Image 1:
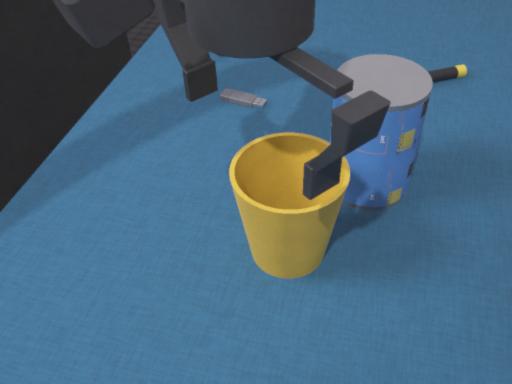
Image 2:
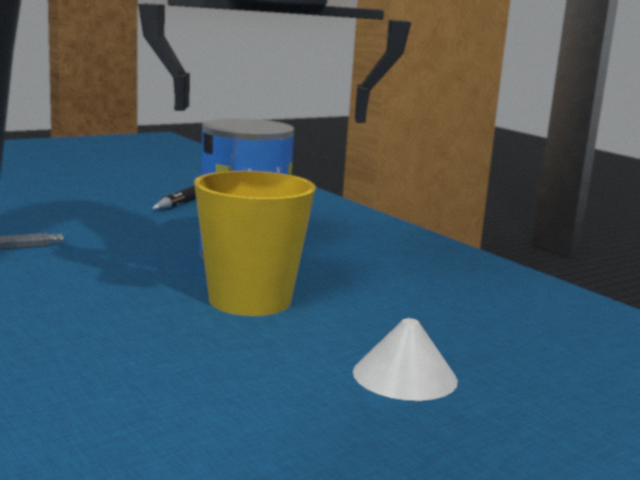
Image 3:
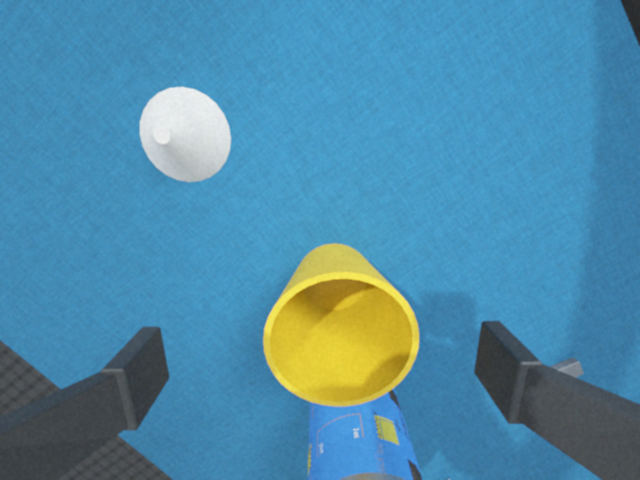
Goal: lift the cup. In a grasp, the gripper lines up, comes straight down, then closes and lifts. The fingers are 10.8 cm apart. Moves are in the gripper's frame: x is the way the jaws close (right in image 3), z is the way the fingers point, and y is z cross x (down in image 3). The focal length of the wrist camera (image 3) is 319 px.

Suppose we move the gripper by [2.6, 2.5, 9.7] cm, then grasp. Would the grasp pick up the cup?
No

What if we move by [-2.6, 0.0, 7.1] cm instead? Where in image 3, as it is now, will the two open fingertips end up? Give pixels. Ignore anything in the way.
[178, 273] and [370, 270]

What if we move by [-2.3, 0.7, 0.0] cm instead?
[104, 369] and [410, 364]
